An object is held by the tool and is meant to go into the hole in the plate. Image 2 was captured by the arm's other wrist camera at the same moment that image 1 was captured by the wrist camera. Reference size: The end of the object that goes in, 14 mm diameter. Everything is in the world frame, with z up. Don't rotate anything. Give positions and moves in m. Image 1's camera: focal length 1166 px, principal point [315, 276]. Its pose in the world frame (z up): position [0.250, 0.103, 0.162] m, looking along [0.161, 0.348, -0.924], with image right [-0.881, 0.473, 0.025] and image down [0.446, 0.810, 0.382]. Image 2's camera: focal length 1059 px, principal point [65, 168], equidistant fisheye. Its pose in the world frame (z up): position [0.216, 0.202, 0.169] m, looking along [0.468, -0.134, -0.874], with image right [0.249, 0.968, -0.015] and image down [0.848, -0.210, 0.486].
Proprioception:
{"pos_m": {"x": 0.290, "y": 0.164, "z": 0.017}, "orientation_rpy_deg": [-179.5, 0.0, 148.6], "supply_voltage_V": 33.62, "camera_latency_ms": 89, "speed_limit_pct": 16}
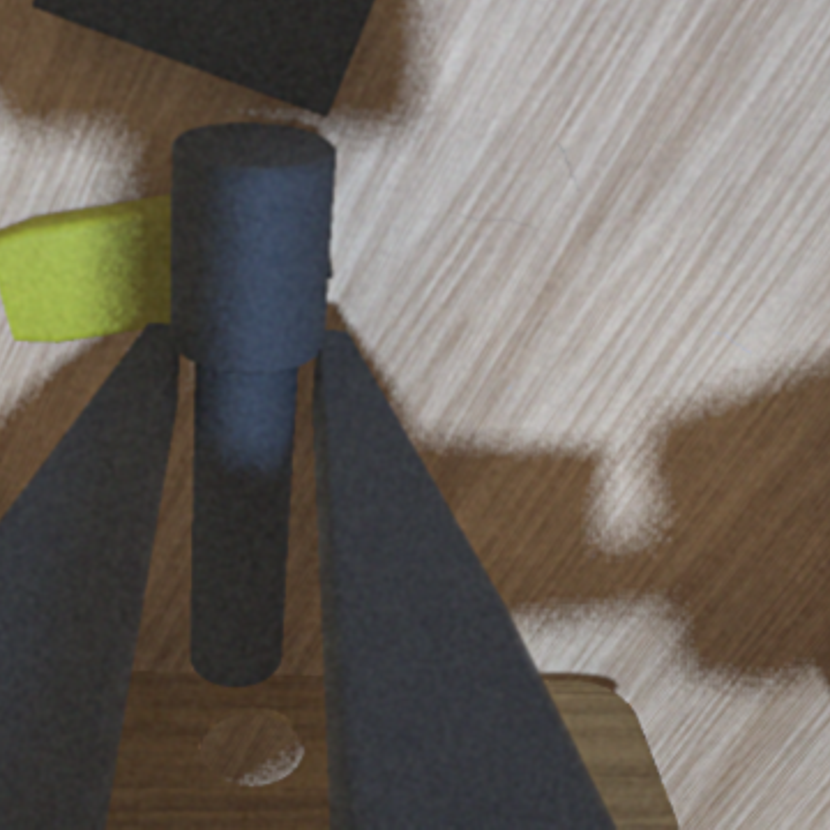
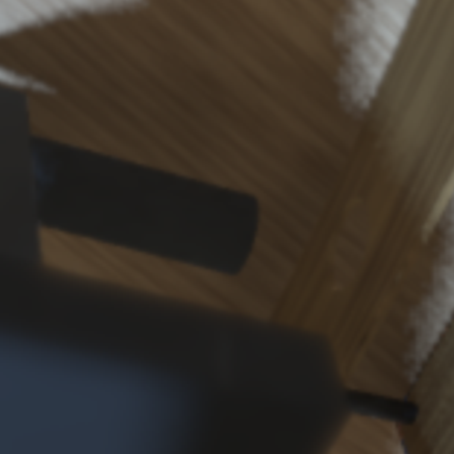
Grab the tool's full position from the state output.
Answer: {"x": 0.290, "y": 0.164, "z": 0.017}
